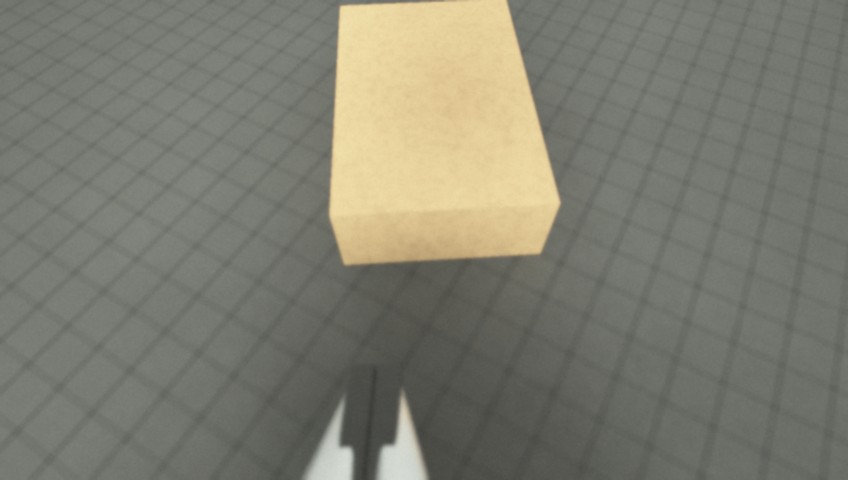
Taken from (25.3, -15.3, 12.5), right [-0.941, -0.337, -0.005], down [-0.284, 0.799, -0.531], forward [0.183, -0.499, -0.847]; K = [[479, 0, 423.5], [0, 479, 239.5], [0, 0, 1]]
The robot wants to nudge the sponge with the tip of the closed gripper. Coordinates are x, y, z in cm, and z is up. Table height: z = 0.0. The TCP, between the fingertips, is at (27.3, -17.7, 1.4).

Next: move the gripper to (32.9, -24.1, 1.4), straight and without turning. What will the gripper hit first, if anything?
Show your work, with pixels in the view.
Path of the gripper's tip: (378, 391) to (294, 137)
Height above the table: 1.4 cm to 1.4 cm
After 4.0 cm, a finger hits the sponge at (333, 226).
Answer: The sponge
